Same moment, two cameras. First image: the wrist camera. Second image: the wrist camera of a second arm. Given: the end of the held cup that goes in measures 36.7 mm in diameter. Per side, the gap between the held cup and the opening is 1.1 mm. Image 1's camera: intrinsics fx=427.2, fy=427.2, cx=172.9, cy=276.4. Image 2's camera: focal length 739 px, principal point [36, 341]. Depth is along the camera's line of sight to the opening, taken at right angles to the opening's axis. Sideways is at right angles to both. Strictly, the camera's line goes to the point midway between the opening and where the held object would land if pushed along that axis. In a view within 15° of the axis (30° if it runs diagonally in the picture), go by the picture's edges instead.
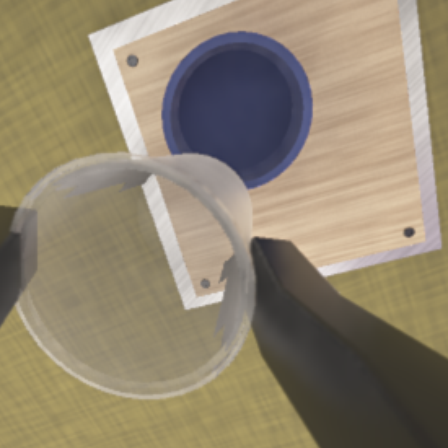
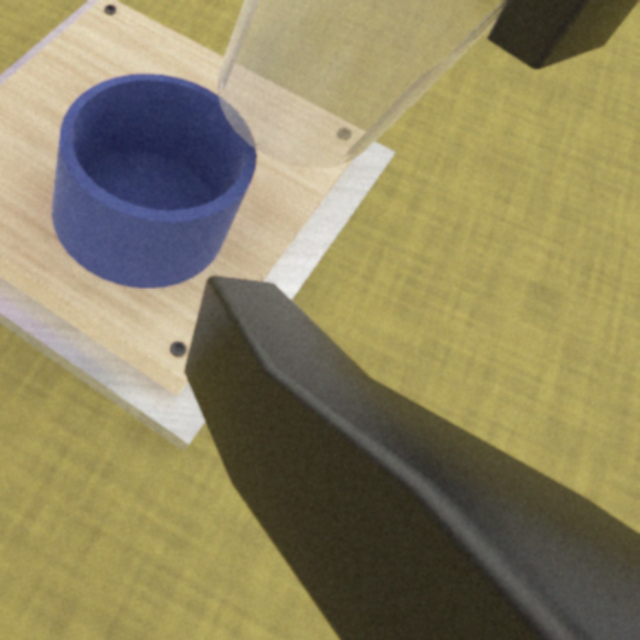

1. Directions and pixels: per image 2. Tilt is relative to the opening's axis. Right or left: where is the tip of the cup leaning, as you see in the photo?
left
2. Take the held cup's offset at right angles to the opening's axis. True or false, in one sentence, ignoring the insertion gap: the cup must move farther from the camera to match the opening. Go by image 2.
False, it must not move farther from the camera.
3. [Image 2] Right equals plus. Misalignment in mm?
25 mm
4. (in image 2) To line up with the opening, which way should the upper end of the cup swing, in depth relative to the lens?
Away from the lens
